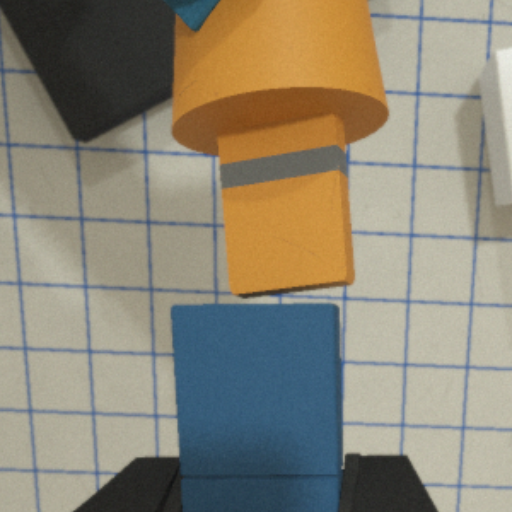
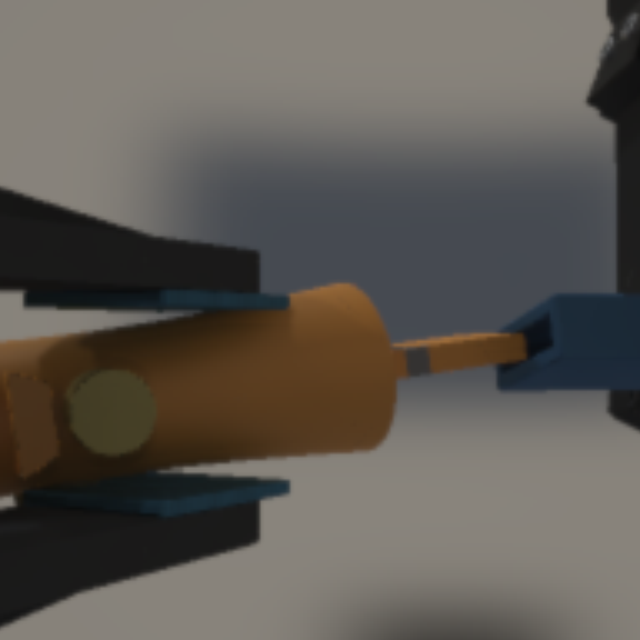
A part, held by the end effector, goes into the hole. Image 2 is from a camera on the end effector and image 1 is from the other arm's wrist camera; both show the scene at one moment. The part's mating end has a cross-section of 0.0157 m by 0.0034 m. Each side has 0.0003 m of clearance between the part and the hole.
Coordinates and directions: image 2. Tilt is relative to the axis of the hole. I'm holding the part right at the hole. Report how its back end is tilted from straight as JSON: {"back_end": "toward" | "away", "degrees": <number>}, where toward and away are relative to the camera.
{"back_end": "toward", "degrees": 6}
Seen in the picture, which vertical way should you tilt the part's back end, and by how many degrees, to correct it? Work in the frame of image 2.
Up, 7°
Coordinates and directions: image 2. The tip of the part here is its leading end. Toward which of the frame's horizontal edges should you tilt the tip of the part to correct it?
Toward the bottom edge
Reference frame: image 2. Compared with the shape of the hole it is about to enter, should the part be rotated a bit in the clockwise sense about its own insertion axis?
No
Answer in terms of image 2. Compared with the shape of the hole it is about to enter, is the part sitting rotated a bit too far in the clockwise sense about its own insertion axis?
Yes
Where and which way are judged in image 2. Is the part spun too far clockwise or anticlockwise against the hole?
clockwise
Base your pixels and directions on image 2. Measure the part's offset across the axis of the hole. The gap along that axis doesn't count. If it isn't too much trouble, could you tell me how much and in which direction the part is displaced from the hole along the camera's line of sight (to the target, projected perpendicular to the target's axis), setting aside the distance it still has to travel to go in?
4.8 mm away from the camera
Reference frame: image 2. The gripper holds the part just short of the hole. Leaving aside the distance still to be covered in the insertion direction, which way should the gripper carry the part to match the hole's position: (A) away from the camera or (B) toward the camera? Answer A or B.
B
